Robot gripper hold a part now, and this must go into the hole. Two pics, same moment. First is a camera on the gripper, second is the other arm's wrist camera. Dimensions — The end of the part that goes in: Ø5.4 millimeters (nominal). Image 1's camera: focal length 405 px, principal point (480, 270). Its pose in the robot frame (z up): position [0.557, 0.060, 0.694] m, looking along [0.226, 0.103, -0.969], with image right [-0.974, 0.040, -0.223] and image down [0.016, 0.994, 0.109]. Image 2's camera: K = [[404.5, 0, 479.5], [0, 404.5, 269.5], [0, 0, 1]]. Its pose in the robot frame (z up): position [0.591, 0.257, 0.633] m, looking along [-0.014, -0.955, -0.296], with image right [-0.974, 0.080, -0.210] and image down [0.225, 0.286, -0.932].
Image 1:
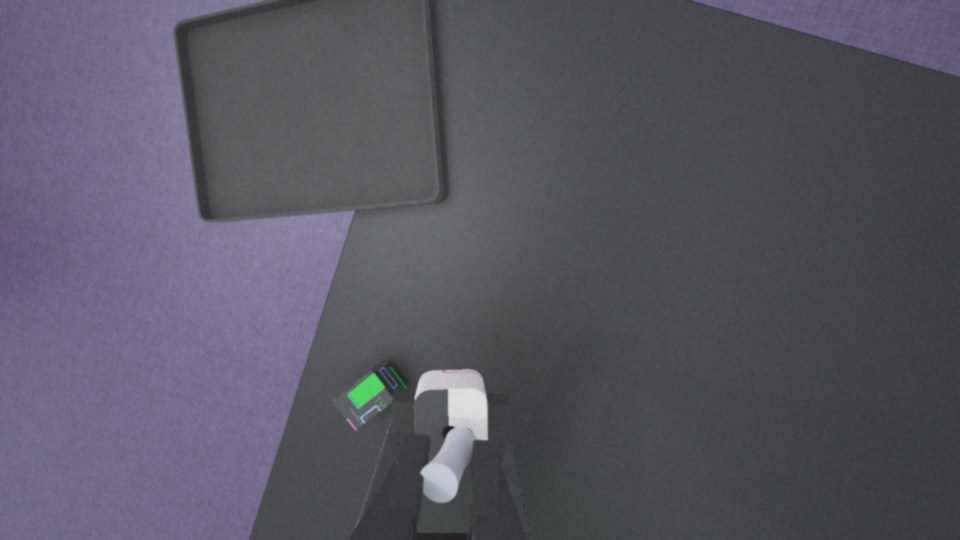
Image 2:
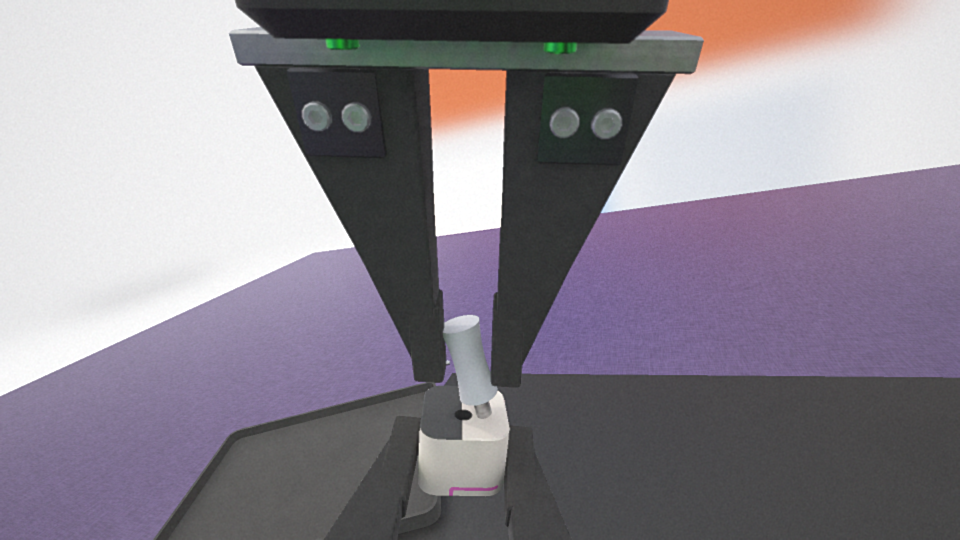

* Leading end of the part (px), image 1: (467, 434)
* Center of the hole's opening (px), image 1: (450, 432)
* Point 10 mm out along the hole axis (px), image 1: (449, 446)
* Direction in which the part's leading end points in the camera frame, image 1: [0.25, -0.07, 0.97]
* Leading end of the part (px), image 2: (484, 413)
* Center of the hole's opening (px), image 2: (463, 414)
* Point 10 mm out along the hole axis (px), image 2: (465, 389)
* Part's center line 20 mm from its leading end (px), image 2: (470, 361)
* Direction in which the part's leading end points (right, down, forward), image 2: [0.24, 0.94, 0.25]
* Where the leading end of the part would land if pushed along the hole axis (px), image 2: (484, 416)
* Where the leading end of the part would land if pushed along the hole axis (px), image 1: (467, 433)
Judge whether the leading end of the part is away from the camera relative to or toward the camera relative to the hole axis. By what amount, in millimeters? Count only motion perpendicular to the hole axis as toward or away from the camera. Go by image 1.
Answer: 0.5 mm away
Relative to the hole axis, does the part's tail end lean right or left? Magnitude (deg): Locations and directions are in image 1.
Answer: 18 degrees left
